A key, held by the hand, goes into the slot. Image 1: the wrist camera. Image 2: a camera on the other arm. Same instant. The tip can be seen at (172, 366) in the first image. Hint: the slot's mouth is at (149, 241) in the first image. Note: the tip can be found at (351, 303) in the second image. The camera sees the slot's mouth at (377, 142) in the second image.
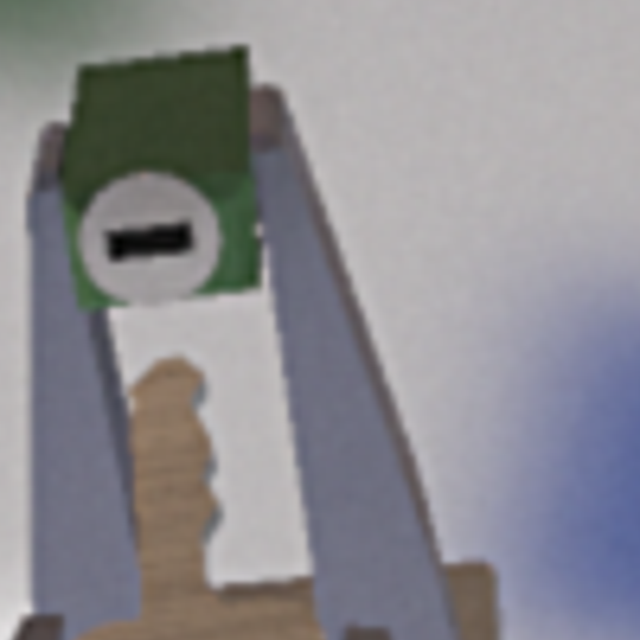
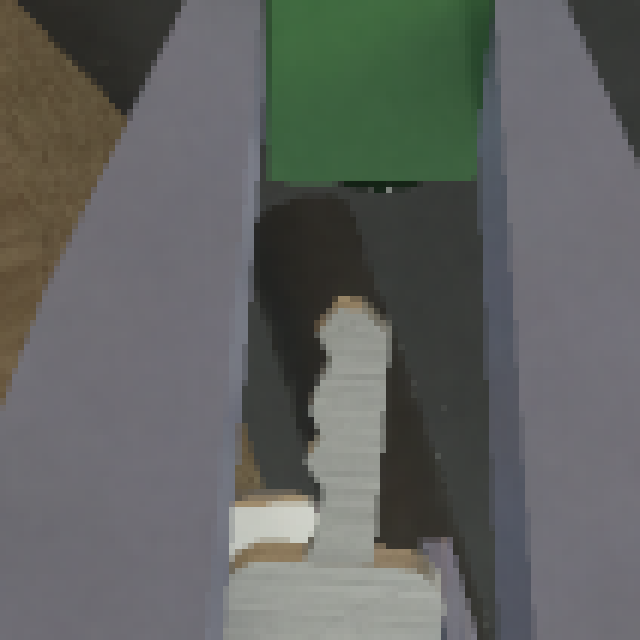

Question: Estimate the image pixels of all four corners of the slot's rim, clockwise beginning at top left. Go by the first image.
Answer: (103, 230), (191, 220), (195, 252), (108, 262)

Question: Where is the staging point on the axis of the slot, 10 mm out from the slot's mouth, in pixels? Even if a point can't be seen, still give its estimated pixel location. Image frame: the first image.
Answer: (146, 287)

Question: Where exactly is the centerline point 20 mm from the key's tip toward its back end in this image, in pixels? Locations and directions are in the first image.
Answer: (183, 529)

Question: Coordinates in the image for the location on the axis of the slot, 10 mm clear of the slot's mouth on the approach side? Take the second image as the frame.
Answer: (373, 216)

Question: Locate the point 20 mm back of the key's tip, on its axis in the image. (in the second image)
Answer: (340, 470)

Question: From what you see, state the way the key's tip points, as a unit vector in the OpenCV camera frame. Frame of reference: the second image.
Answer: [0.04, -0.92, -0.39]

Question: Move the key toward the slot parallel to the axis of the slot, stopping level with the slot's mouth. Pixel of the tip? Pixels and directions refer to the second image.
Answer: (356, 173)

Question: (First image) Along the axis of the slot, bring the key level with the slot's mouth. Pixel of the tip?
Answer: (176, 280)

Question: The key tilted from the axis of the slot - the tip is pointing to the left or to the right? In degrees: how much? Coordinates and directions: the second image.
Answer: 1° right

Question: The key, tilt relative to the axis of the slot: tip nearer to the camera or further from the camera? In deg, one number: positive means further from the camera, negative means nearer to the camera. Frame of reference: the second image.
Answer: +19

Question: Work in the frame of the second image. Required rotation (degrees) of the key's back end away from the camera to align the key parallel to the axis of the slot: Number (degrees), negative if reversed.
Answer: +19

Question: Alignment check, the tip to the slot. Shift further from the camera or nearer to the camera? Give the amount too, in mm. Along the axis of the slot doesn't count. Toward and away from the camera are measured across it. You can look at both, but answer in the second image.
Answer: 5 mm further

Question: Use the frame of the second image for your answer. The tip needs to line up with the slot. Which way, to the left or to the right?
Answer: Right

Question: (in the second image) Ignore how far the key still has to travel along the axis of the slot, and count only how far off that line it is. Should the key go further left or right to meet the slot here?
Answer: right
